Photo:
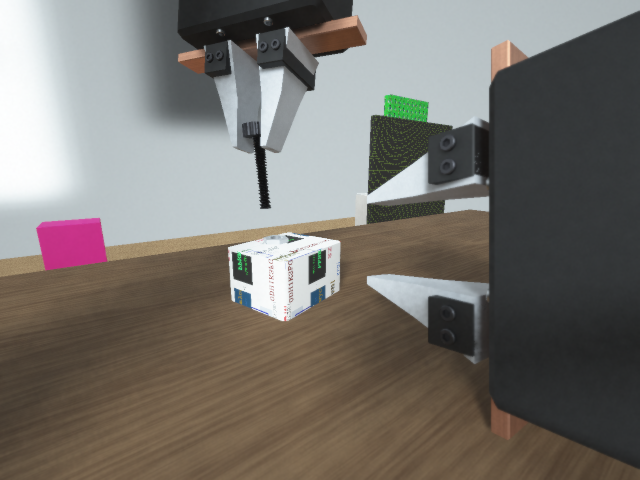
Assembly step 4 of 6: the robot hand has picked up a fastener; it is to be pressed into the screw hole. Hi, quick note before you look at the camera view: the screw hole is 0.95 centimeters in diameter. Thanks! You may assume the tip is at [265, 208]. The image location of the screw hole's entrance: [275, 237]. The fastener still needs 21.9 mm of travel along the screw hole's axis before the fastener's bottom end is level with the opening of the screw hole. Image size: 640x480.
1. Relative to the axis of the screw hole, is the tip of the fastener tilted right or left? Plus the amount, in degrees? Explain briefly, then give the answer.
Tip at [265, 208]
50 mm back along its center line: [257, 131]
If it were straight, that would be at [262, 130]
The difference has a component of 4.8 px left
At about 1.59 px/mm, that's 4.8 / 1.59 = 3.0 mm
Its top leans asin(3.0 / 50) = 3° that way, so its tip points right
So: right, 3°
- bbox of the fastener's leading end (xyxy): [259, 207, 271, 209]
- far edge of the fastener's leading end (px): [265, 208]
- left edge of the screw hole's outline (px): [269, 237]
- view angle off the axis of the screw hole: 77°
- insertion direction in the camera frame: [0.00, 0.97, 0.24]
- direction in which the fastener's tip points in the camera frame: [0.06, 0.98, 0.20]
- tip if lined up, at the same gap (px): [274, 207]
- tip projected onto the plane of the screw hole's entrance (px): [266, 240]
